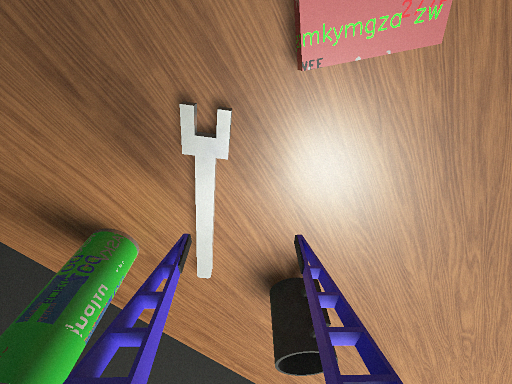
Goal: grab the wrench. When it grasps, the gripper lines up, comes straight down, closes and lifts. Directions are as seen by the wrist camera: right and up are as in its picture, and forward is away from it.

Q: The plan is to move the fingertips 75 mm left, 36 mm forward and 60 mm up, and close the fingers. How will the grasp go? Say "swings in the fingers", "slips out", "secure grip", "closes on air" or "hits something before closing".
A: hits something before closing
